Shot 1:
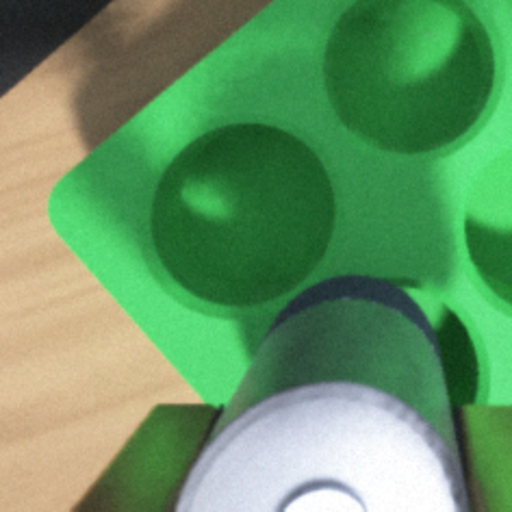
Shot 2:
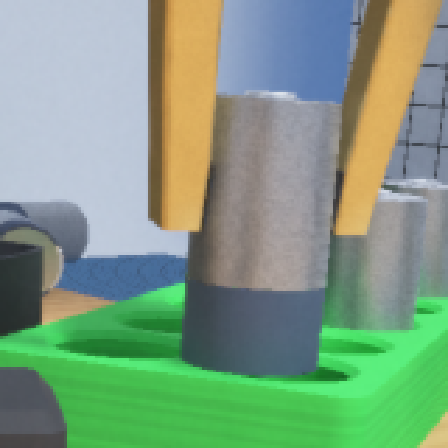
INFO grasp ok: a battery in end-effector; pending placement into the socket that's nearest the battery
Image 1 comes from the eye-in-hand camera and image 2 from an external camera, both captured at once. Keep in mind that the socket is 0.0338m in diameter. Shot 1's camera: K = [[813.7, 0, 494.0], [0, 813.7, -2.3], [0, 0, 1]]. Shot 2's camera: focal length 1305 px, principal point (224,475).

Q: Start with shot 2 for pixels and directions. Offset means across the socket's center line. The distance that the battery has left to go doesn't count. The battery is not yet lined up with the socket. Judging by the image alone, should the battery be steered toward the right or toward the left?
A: Toward the right
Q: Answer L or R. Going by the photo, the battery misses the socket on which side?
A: L
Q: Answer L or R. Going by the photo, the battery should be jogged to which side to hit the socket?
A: R
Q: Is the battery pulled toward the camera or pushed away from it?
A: pulled
